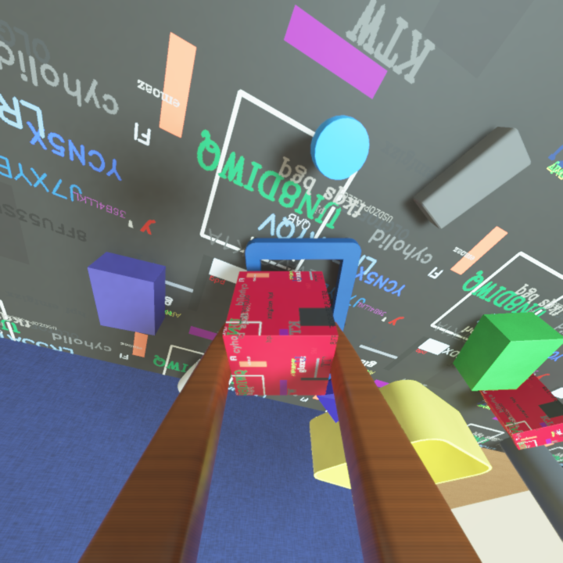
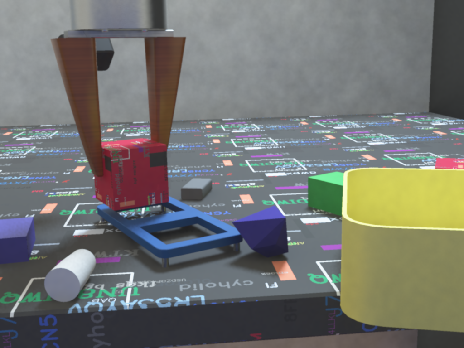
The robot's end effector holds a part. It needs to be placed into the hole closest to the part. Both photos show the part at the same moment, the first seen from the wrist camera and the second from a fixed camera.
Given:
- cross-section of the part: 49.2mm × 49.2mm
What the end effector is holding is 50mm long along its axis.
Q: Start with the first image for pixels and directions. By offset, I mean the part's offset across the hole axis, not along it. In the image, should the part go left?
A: No
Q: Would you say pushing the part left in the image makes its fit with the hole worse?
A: Yes
